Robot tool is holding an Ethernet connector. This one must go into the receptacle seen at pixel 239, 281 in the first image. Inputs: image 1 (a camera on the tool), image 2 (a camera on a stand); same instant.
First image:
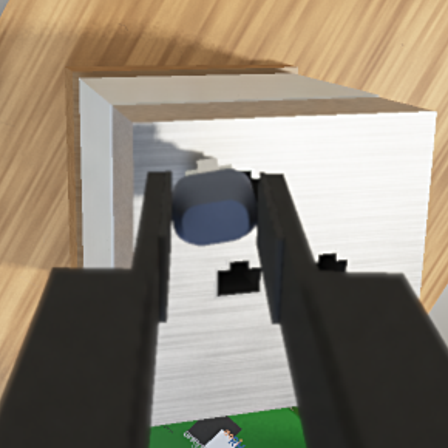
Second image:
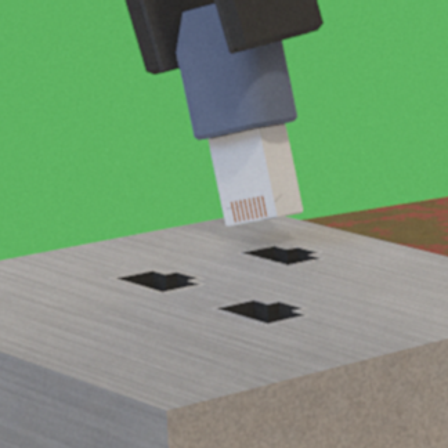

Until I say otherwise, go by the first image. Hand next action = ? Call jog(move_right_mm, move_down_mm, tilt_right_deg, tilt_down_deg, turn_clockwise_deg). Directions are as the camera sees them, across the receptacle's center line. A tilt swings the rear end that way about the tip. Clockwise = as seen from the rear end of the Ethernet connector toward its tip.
jog(9.5, 29.5, 16, 0, 10)

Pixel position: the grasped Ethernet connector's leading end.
(210,180)

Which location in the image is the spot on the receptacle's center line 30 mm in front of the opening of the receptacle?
(283,330)

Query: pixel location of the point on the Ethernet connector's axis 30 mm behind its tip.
(214,215)

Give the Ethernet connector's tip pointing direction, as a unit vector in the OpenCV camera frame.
[0.03, -0.23, 0.97]

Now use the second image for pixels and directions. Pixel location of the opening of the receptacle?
(157,281)

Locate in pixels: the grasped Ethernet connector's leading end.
(264,219)

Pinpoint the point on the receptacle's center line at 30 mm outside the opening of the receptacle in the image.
(148,89)

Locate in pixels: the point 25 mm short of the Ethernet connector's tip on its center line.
(234,70)

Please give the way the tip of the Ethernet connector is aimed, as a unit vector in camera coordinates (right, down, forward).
[0.19, 0.97, 0.14]

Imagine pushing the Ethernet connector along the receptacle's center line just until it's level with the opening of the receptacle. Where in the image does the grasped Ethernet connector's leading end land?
(265,241)

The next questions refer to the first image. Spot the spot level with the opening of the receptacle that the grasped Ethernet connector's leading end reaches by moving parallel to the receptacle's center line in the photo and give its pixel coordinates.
(206,176)
